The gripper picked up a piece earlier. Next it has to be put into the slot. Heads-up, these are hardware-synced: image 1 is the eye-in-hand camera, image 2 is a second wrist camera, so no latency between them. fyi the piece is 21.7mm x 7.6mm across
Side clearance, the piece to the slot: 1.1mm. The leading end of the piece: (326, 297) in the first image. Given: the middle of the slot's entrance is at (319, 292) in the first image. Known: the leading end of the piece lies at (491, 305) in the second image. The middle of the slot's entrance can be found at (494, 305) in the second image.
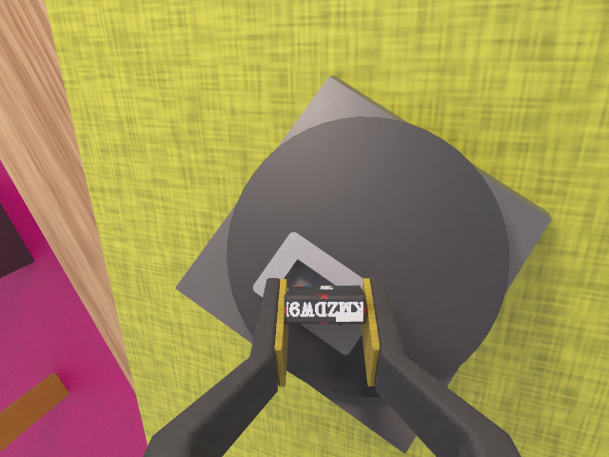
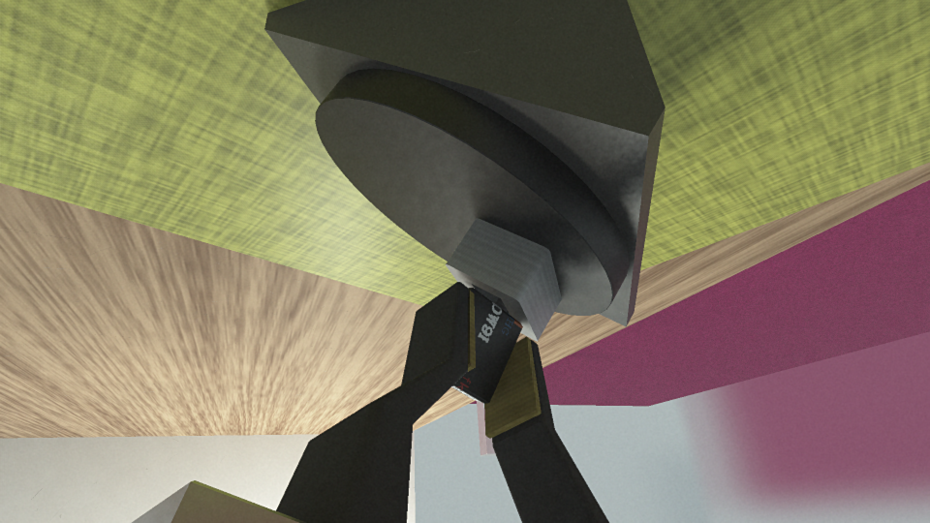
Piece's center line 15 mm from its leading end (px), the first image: (325, 304)
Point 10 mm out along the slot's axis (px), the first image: (319, 291)
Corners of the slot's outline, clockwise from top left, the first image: (297, 258), (358, 300), (341, 326), (280, 283)
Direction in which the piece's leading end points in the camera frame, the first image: [0.05, 0.01, 1.00]
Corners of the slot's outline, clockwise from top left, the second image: (470, 283), (500, 298), (516, 325), (490, 311)
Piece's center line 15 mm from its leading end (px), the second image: (469, 352)
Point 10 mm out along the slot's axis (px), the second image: (477, 334)
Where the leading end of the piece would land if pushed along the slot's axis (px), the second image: (492, 302)
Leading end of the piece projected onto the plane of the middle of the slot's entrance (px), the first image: (325, 297)

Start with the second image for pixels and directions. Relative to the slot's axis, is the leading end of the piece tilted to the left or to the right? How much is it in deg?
6° left

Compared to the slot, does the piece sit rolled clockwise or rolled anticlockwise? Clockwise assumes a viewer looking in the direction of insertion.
Anticlockwise

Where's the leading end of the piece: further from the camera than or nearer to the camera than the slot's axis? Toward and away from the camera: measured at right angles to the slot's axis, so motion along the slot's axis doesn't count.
Nearer

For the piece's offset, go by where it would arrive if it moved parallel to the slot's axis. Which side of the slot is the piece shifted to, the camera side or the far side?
The camera side, 2.5 mm.

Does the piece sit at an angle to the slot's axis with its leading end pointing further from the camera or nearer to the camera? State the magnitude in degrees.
5° further

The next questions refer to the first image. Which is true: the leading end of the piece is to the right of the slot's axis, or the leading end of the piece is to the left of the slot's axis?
Right

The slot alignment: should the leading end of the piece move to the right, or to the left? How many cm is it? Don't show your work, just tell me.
0.22 cm left
